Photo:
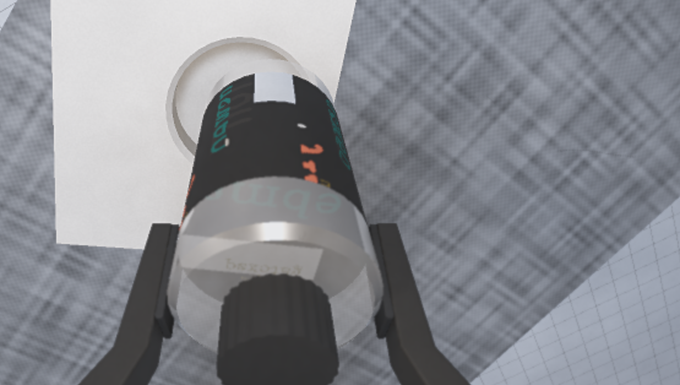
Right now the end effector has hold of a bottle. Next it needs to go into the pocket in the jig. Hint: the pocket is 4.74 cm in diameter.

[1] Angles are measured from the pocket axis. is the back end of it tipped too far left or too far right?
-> left
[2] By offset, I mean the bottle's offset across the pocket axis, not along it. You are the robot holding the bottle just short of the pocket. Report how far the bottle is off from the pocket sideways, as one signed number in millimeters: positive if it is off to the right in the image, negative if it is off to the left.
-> +8.8 mm
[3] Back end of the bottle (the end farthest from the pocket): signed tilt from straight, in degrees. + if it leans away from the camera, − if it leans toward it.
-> 10.9°
